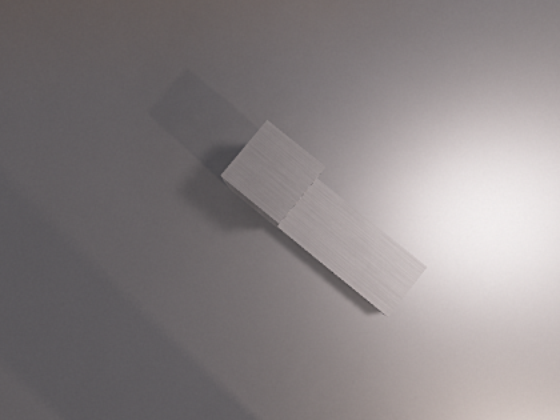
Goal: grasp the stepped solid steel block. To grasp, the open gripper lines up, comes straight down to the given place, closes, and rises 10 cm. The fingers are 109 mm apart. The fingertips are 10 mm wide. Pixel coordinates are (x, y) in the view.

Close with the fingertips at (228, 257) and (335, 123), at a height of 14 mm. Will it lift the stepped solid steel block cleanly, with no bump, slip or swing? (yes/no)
yes
